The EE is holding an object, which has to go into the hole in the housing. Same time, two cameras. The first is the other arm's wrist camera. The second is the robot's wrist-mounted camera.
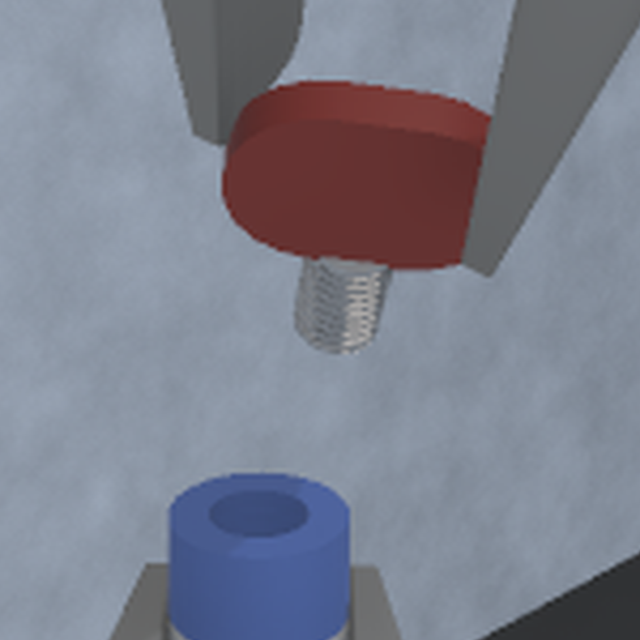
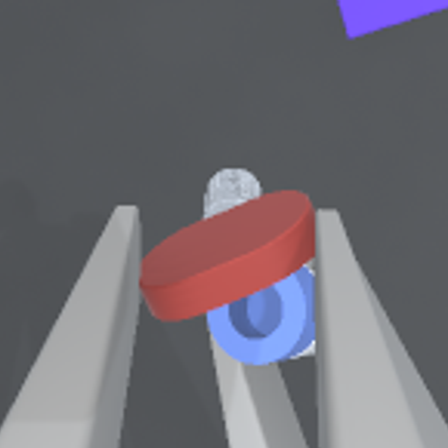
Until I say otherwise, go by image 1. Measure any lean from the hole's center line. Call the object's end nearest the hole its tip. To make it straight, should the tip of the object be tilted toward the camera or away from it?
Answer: The tip should be tilted 30° toward the camera.
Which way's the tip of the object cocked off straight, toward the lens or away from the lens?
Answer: Away
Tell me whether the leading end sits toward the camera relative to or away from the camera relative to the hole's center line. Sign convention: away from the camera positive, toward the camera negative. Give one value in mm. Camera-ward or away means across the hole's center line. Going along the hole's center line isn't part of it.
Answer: 14.5
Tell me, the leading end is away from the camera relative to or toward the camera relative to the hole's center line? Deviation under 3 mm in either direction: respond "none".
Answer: Away
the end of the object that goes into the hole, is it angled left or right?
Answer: left
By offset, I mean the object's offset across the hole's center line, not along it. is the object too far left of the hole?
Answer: no
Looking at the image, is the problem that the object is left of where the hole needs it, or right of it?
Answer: It's right of it.
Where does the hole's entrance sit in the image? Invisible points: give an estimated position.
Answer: (258, 513)
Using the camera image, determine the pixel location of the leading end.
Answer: (335, 321)
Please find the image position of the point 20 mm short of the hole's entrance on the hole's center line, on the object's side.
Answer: (258, 288)
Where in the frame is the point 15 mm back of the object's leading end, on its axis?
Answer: (361, 211)
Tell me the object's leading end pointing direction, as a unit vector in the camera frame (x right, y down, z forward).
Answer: [-0.13, 0.71, 0.69]
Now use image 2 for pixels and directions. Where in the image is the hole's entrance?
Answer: (255, 308)
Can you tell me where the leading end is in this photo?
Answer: (234, 193)
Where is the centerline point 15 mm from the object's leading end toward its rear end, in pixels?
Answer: (230, 238)
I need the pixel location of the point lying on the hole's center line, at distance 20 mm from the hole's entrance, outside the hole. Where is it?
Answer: (203, 313)
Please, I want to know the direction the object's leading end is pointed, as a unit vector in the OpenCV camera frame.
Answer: [0.04, -0.15, 0.99]
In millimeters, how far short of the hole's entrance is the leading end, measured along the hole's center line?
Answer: 11.5 mm
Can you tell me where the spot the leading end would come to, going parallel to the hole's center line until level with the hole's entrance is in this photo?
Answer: (261, 196)
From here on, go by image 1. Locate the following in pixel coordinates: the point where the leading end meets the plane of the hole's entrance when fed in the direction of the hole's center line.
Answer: (334, 439)
